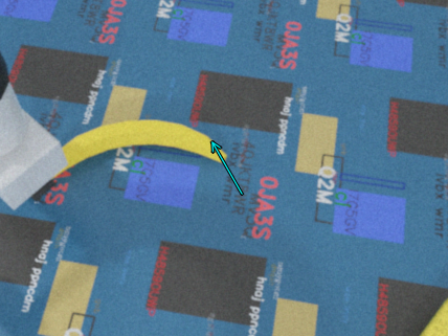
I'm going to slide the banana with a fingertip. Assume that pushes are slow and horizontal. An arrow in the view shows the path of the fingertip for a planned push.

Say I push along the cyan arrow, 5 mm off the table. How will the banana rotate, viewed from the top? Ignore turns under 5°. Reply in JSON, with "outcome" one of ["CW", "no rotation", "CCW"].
{"outcome": "CCW"}
